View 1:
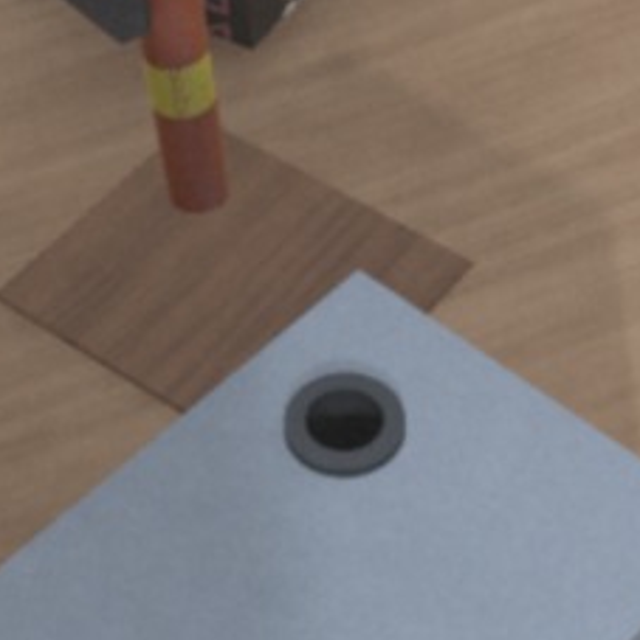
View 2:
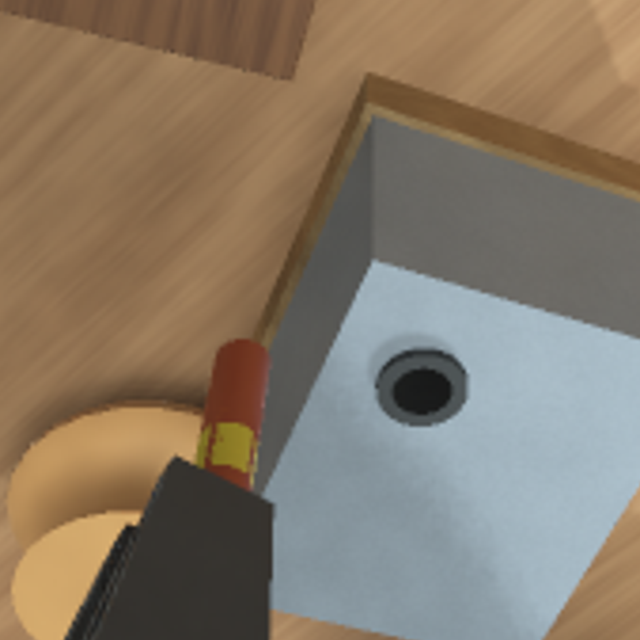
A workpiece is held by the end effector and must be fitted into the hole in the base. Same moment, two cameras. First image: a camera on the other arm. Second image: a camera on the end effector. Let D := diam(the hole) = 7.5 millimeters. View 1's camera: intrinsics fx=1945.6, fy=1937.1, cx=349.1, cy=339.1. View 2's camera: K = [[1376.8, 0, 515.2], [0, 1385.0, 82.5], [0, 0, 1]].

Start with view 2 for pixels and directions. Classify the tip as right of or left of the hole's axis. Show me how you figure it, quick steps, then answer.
Tip at [243, 360], hole at [422, 391]
Gap along the axis ≈ 9.9 mm
Pushed straight in, it lands at [249, 304]
Its miss has a component of 175.3 px left
Scale that way ≈ 8.34 px/mm
Offset = 175.3 / 8.34 = 21.0 mm
So: Left
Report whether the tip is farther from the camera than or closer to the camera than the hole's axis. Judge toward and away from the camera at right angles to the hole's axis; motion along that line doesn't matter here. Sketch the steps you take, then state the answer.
View 2: tip at [243, 360], hole at [422, 391]
View 1: tip at [198, 190], hole at [344, 419]
Let g be the gap along the axis, d the offset away from view 2's camera, and s the offset to the right in view 2
s ≈ -21.0 mm
In view 2 it looks -4.6 mm out along the axis: 0.67 g + 0.74 d + 0.07 s = -4.6
In view 1 it looks 22.7 mm out along the axis: 0.6 g - 0.72 d - 0.34 s = 22.7
Solving: g = 10.0 mm, d = -13.3 mm
So: Closer
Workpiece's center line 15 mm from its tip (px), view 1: [179, 76]
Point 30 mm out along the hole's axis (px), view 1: [336, 199]
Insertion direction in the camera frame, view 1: [0.02, 0.63, 0.77]
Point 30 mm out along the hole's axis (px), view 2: [431, 587]
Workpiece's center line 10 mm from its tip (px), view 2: [231, 425]
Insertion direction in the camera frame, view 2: [-0.09, -0.49, 0.87]
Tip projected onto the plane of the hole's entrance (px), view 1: [206, 258]
